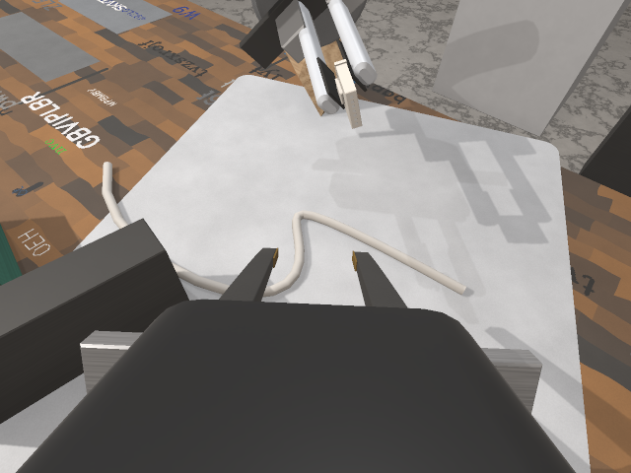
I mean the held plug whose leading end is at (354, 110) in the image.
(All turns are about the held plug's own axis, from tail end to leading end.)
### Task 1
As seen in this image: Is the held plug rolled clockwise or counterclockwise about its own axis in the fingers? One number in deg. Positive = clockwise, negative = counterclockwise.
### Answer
27.2
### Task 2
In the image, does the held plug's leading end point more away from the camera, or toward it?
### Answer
toward
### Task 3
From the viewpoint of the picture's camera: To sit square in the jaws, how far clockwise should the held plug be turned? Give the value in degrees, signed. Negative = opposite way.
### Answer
-27.2
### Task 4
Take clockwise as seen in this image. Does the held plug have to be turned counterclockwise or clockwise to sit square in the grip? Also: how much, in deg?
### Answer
counterclockwise, 27.2°
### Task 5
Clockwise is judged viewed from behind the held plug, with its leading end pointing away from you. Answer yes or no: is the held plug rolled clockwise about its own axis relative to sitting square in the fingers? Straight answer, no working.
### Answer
no
